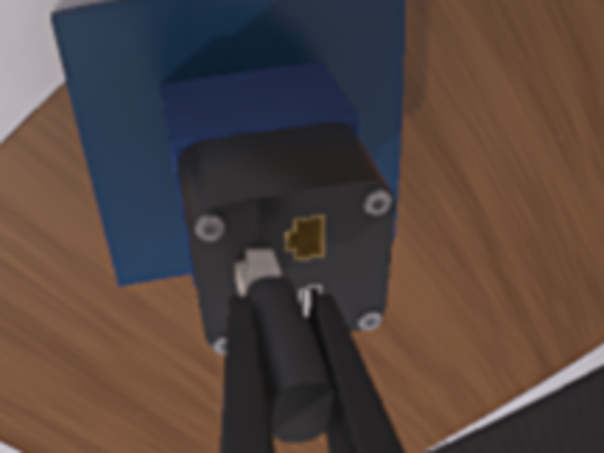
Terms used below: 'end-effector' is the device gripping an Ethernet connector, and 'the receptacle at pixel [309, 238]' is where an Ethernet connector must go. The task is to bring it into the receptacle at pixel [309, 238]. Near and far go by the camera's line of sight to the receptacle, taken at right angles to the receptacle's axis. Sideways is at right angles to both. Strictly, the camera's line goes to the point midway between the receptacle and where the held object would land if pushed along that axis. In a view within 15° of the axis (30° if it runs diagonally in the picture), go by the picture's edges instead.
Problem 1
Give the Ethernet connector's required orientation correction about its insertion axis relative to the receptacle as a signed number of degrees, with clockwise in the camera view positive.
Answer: -8.0°
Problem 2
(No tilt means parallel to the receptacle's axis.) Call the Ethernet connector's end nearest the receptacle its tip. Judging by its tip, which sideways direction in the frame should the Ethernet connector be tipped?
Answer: Right
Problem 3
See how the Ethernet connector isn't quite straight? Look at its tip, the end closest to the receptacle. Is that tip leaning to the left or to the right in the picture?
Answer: Left
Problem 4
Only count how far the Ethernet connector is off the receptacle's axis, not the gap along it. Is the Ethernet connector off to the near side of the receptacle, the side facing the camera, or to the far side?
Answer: far
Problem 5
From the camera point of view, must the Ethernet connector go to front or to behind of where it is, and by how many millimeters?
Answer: To front, 4 mm
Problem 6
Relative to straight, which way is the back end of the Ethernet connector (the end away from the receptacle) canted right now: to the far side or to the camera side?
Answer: Camera side
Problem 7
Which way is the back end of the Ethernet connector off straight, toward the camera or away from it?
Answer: Toward the camera, by 6.2°.
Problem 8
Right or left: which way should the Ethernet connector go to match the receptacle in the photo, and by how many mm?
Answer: Right, 15 mm
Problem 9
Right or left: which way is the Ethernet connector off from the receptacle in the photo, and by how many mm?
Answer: Left, 15 mm
